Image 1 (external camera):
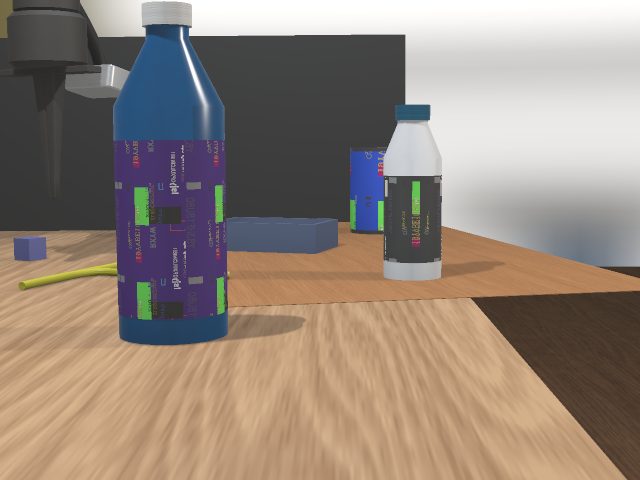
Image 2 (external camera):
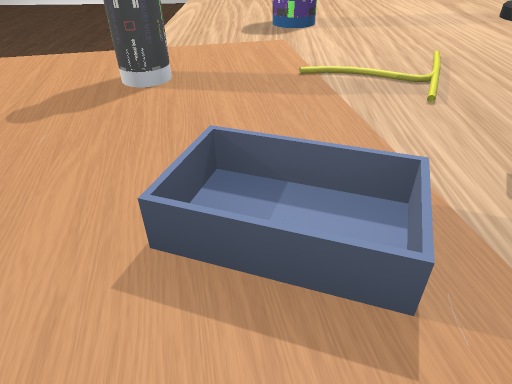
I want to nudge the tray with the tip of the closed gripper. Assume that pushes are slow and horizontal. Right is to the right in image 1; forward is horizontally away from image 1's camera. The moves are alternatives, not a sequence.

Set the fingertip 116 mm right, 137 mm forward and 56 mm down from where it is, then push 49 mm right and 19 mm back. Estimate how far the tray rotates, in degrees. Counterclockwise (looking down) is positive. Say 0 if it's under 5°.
15

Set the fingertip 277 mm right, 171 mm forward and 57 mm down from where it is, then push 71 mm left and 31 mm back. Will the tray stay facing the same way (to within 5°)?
No

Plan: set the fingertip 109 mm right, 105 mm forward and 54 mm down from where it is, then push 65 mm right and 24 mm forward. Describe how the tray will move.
It slides, and turns clockwise by about 10° (seen from above).

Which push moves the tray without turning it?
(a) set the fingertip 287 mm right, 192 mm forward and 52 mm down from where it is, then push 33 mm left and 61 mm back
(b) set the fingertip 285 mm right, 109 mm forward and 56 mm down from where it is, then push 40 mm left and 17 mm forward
(b)

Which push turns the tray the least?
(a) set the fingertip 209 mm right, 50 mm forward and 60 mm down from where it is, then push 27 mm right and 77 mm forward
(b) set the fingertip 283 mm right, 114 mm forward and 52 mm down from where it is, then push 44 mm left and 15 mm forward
(b)

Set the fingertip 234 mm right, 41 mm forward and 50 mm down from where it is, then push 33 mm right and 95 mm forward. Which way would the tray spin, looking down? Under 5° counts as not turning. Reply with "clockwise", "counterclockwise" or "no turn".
counterclockwise

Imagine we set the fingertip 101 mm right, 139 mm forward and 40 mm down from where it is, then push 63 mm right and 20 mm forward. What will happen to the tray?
It slides, and turns clockwise by about 10° (seen from above).
